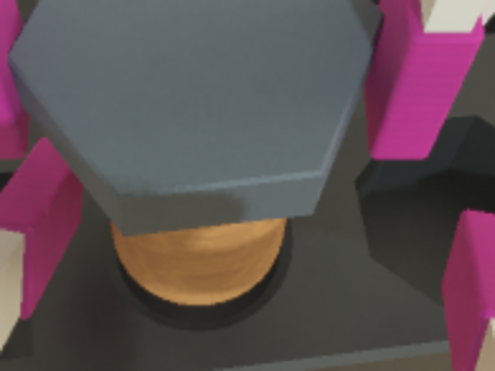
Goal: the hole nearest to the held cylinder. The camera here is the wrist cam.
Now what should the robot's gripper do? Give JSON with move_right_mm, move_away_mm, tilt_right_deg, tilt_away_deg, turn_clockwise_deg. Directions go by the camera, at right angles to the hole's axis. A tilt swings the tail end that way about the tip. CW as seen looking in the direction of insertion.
{"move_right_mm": 0.0, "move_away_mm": 0.3, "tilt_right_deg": 0, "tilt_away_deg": 0, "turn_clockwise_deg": 0}
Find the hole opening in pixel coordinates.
[197, 238]
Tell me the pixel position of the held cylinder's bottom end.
[197, 222]
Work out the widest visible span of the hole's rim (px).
167 px
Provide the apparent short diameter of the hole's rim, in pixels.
156 px
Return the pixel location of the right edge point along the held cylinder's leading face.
[282, 222]
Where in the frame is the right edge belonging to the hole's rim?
[281, 238]
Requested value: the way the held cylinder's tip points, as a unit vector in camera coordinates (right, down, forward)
[0.00, 0.42, 0.91]
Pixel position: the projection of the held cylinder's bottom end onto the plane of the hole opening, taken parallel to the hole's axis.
[197, 240]
